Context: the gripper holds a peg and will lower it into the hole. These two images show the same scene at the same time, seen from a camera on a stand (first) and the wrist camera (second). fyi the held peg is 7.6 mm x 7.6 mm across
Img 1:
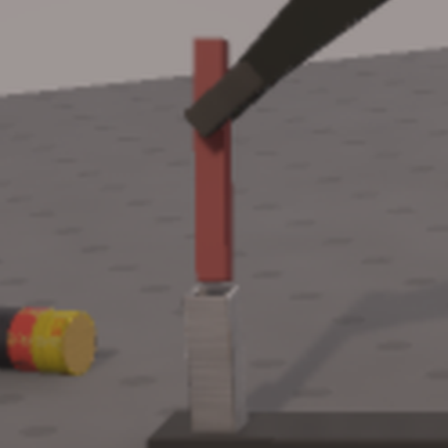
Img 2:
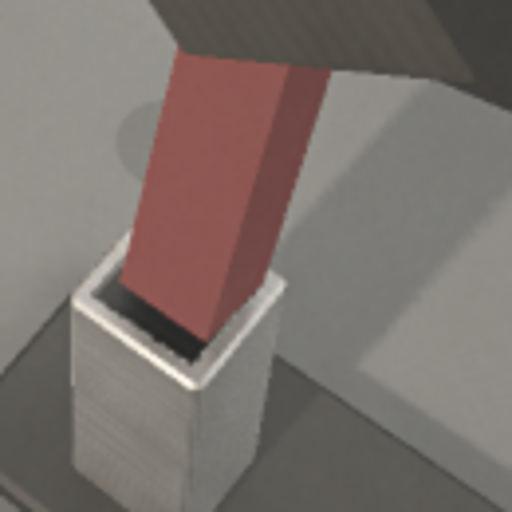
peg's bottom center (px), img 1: x=214, y=281
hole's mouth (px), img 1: x=210, y=291
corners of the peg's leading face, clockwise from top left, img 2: x=118, y=283, x=176, y=230, x=262, y=287, x=205, y=344
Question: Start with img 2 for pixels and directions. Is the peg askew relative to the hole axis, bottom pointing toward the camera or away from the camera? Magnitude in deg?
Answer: toward, 14.9°
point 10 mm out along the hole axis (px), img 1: x=208, y=252
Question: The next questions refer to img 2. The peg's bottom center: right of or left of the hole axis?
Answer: right
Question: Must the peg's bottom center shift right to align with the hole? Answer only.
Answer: no
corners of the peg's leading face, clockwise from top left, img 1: x=196, y=281, x=225, y=280, x=233, y=282, x=204, y=283
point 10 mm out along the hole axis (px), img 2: x=181, y=227
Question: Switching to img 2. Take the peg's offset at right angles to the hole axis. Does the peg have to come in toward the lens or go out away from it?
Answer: out
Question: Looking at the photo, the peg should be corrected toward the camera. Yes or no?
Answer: No
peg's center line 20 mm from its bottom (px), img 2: x=243, y=99
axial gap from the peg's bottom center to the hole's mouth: 2.5 mm
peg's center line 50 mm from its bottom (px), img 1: x=211, y=83
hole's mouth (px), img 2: x=176, y=288
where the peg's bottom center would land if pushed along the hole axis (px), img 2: x=189, y=300
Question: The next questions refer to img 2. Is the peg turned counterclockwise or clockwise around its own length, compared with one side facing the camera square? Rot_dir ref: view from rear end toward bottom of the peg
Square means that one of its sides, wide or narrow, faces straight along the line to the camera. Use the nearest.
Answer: clockwise
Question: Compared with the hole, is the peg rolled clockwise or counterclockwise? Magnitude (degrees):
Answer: clockwise, 0.9°
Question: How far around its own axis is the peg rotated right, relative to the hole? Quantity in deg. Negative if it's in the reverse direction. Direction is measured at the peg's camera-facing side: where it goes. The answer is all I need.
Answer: -0.9
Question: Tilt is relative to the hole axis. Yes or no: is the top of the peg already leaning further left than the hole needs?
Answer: no
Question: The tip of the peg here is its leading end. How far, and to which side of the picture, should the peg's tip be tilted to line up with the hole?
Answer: 6.8° to the right
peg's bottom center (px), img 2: x=190, y=285
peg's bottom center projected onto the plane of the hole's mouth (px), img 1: x=215, y=291
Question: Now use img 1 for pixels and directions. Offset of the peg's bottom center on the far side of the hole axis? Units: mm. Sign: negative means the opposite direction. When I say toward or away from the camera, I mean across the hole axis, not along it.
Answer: -0.6
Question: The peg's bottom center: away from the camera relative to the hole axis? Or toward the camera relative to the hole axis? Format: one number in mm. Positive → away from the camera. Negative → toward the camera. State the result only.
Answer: -0.6
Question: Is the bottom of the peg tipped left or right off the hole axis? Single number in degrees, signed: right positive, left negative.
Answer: -2.8
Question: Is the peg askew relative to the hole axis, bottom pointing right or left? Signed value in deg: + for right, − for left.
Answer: -2.8
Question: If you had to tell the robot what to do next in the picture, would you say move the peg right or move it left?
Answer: I'd say move it left.
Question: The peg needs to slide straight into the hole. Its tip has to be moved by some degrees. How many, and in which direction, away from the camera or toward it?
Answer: 16.1 degrees, away from the camera.
